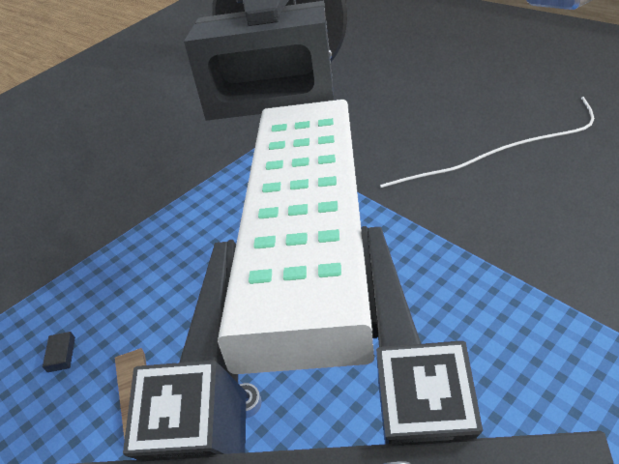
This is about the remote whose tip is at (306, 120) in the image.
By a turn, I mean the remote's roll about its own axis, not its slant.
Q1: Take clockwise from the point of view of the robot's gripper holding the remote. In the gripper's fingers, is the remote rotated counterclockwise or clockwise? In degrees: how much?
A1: 0.0 degrees
